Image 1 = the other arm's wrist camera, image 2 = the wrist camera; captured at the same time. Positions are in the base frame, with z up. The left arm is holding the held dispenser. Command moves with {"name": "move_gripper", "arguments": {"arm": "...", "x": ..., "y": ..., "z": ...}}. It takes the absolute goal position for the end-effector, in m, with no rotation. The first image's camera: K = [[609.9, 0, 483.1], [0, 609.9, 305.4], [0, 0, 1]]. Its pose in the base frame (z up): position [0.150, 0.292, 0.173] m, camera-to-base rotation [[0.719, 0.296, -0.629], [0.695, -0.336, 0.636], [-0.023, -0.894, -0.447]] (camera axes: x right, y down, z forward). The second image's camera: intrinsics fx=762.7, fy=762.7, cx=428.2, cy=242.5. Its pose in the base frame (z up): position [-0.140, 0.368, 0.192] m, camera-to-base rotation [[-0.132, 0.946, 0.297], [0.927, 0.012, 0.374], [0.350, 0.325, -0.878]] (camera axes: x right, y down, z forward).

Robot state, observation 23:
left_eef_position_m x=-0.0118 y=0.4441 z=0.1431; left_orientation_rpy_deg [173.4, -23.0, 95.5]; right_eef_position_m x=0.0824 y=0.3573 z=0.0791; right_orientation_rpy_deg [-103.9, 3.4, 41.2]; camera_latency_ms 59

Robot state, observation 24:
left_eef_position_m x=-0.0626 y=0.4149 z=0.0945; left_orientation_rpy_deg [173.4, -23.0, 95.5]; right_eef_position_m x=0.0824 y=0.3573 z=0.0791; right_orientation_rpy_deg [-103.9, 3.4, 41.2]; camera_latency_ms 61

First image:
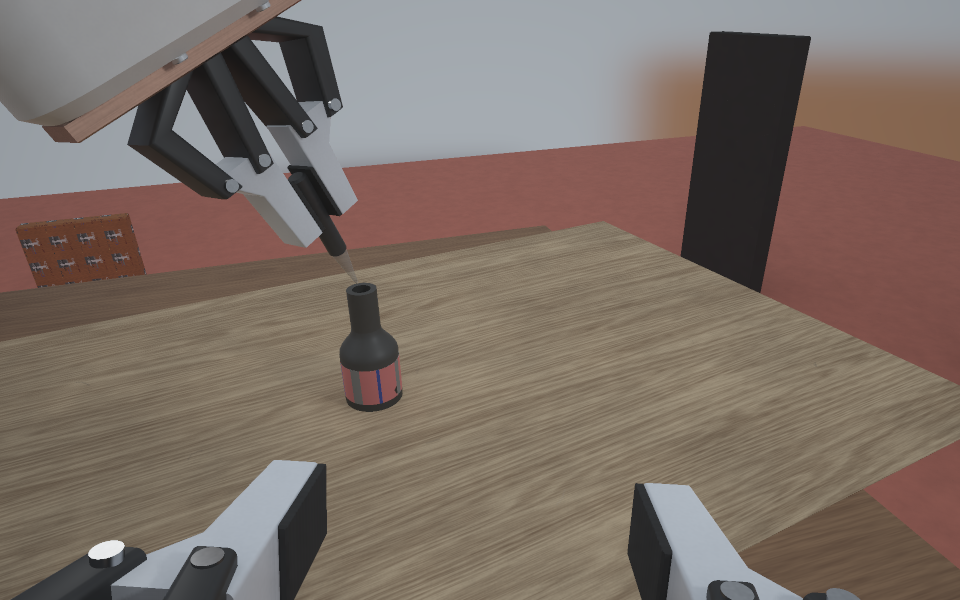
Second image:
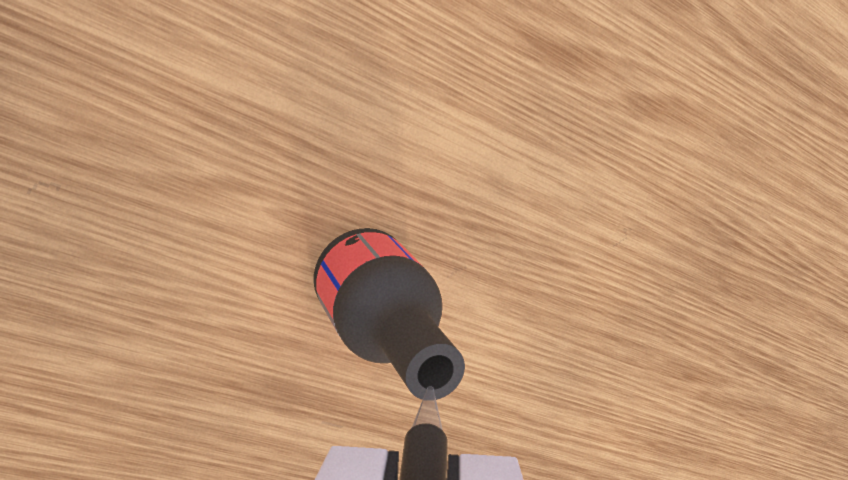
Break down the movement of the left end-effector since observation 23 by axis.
x=-0.0508 y=-0.0292 z=-0.0486
